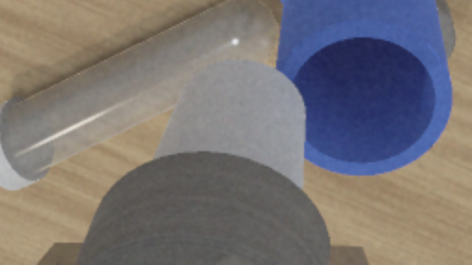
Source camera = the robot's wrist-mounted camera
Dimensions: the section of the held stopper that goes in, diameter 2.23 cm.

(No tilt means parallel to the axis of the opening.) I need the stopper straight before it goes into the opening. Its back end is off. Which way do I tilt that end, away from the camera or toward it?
Toward the camera.

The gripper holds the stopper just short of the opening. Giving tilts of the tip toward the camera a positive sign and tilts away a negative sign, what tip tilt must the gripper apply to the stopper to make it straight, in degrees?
-3°

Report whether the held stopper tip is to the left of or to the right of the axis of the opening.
Left

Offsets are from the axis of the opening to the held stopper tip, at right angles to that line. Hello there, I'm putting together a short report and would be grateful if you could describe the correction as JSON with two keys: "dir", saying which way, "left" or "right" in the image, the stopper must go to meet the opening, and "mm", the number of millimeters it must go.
{"dir": "right", "mm": 19.0}

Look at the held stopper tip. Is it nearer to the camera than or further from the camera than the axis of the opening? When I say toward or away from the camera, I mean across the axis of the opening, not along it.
Further

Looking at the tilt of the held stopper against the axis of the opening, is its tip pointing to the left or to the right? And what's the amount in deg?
2° right

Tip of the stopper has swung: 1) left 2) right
2

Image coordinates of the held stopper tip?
(241, 113)

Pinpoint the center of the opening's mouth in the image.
(362, 101)

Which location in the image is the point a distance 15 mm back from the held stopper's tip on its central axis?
(224, 187)

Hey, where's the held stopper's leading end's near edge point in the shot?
(243, 59)

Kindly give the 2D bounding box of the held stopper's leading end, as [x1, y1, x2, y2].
[178, 59, 305, 165]

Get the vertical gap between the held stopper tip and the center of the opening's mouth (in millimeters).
1.8

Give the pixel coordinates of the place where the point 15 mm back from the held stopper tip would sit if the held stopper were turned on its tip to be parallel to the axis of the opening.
(229, 183)

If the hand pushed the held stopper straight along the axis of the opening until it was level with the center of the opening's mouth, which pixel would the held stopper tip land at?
(242, 106)
